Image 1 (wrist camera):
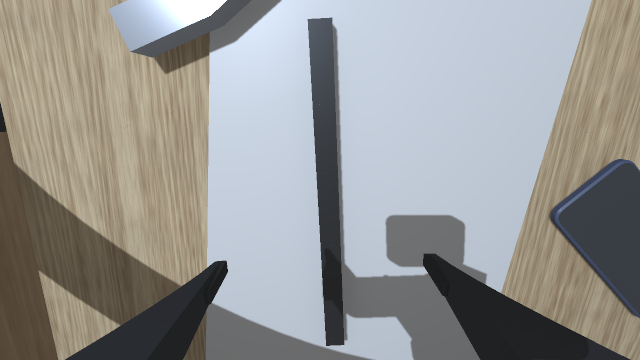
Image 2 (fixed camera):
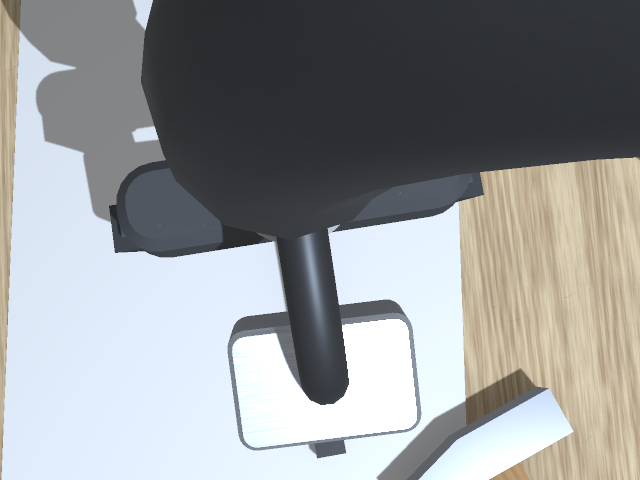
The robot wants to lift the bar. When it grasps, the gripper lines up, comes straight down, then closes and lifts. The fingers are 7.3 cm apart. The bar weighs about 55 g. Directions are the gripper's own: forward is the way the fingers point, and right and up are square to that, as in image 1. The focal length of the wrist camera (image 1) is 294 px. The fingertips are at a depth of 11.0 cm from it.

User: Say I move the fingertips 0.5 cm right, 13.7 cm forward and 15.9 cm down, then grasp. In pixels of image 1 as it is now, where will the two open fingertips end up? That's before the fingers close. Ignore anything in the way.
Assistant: (295, 335) and (370, 332)

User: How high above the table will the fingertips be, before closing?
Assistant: 0.6 cm

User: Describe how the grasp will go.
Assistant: It's held firmly, and lifts cleanly.

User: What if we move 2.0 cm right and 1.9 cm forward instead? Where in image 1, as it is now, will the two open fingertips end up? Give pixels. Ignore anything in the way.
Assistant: (287, 240) and (454, 234)

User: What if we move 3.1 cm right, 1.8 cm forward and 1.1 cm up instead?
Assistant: (309, 217) and (482, 211)

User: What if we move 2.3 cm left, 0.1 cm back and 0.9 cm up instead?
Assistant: (161, 246) and (361, 239)
